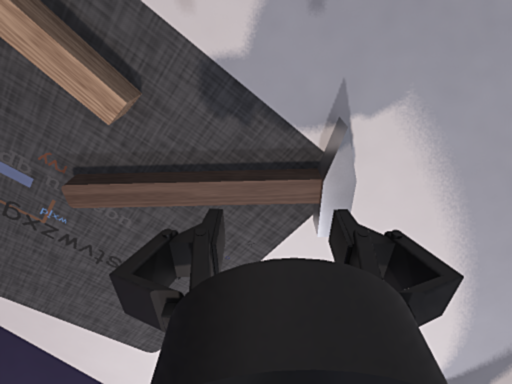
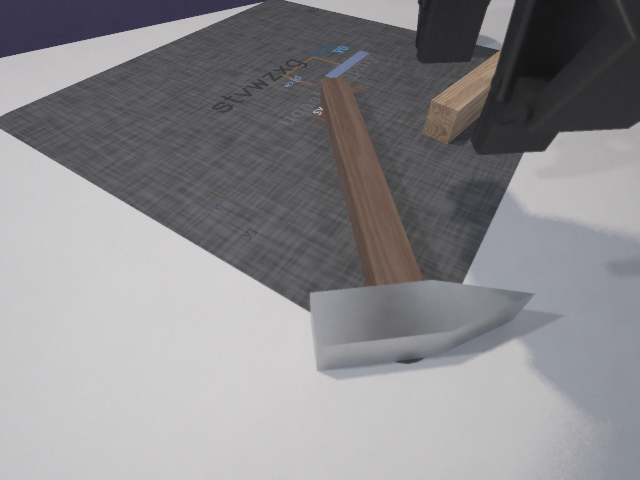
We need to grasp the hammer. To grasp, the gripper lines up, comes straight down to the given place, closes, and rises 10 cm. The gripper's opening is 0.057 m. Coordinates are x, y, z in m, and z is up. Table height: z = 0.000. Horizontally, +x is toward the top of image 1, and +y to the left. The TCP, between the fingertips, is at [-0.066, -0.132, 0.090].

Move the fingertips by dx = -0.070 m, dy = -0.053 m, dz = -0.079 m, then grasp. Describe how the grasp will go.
It's held firmly, and lifts cleanly.
